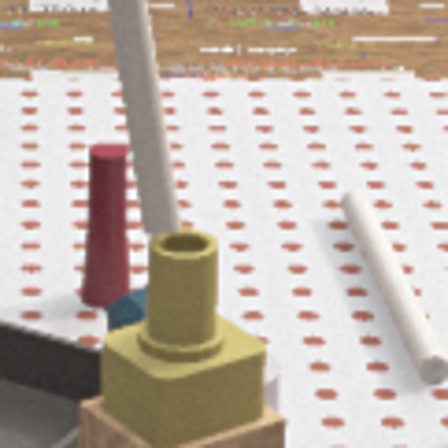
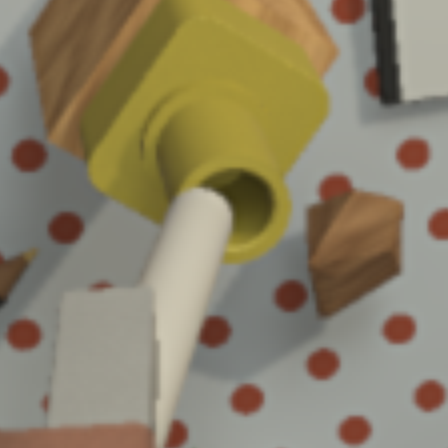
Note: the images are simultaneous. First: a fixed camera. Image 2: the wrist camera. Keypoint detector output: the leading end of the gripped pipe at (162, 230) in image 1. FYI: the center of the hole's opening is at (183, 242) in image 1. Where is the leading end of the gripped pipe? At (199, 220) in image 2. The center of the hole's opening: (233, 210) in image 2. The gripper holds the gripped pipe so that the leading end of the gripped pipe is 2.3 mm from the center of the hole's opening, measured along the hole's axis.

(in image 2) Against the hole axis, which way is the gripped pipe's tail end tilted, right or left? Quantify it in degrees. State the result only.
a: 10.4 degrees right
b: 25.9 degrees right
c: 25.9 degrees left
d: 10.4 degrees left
d

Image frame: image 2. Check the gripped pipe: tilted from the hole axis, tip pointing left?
no

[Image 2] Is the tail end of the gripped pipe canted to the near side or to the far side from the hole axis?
near side
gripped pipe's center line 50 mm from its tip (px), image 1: (130, 23)
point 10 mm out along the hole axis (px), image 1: (184, 203)
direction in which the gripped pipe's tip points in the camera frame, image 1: [0.16, 0.99, 0.03]
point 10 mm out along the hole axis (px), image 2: (244, 239)
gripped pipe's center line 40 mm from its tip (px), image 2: (166, 311)
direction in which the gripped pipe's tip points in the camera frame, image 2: [0.12, -0.13, 0.98]
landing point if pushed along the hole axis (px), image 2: (197, 214)
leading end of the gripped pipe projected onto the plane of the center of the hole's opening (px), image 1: (162, 239)

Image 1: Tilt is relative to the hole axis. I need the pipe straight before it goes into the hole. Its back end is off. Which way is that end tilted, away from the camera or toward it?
Away from the camera.

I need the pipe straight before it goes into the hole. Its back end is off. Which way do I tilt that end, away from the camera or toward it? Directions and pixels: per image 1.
Toward the camera.
